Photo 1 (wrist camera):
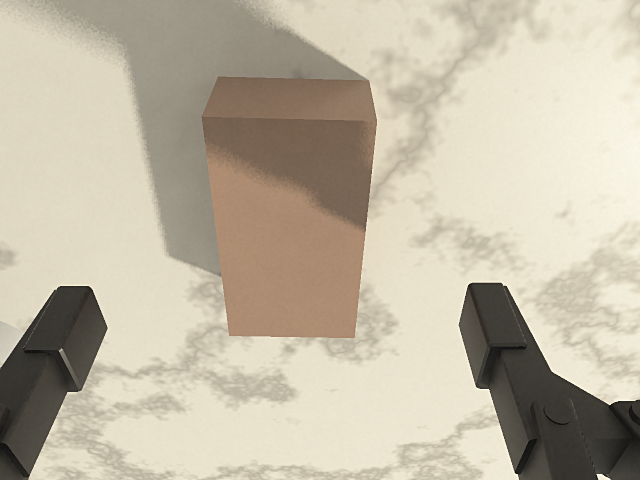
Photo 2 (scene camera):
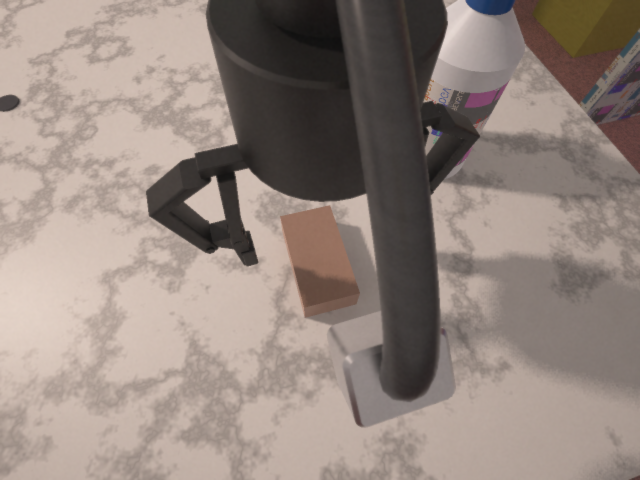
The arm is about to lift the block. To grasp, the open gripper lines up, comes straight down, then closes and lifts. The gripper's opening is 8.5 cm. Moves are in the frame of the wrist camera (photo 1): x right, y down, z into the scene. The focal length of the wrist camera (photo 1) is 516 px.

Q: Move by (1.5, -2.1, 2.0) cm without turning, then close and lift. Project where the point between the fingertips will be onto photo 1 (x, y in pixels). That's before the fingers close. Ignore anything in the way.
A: (342, 219)

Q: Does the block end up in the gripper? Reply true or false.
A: true

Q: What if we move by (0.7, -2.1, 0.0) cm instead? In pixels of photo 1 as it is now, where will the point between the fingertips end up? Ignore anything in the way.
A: (310, 218)

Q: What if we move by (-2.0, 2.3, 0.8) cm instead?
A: (204, 394)
